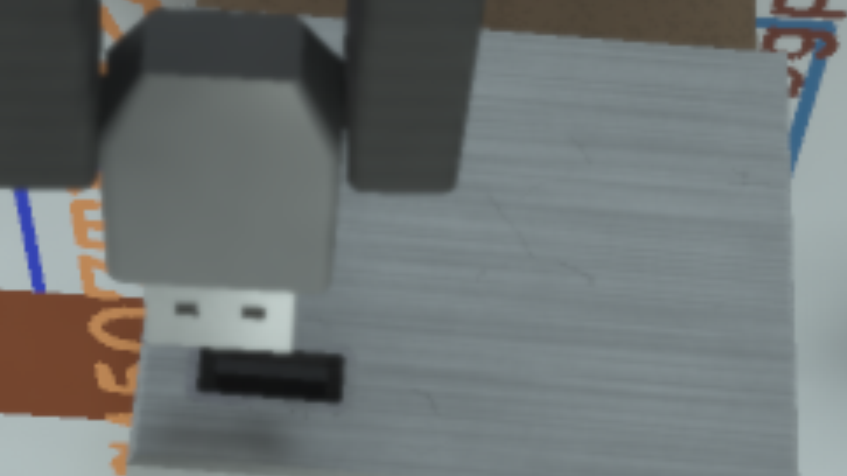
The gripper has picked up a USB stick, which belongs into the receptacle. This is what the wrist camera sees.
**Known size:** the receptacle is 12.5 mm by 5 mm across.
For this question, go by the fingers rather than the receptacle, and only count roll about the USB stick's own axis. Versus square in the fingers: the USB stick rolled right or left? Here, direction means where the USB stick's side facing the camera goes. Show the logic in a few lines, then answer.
Across its tip, its midline runs from [148, 321] to [294, 330]
Square in the fingers, that would run from [147, 325] to [294, 326]
So it's rolled about 3° left
Answer: Left
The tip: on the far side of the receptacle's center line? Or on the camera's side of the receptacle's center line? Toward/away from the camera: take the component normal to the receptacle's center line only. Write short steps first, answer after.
Tip at [221, 326], receptacle at [271, 373]
Gap along the axis ≈ 9.3 mm
Pushed straight in, it lands at [220, 385]
Its miss has a component of 12.9 px towards the camera
Scale that way ≈ 10.03 px/mm
Offset = 12.9 / 10.03 = 1.3 mm
Answer: Camera's side
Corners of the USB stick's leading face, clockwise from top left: [150, 298], [296, 307], [293, 353], [145, 345]
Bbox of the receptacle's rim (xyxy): [195, 342, 346, 404]
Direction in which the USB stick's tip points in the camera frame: [-0.02, 0.46, 0.89]
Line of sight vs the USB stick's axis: 33°
